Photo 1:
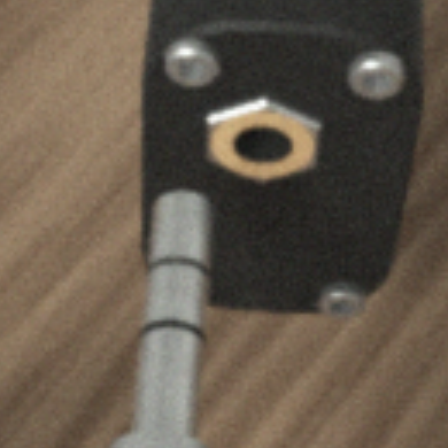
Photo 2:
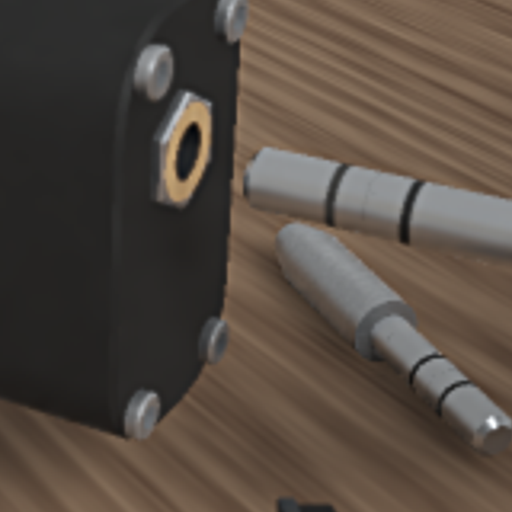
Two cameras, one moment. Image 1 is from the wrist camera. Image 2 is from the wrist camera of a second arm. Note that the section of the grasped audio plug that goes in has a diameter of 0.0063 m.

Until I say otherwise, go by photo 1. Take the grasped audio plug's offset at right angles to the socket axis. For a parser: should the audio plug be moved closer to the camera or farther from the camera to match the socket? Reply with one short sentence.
It should be moved farther from the camera.
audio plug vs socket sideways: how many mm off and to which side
7.6 mm, left
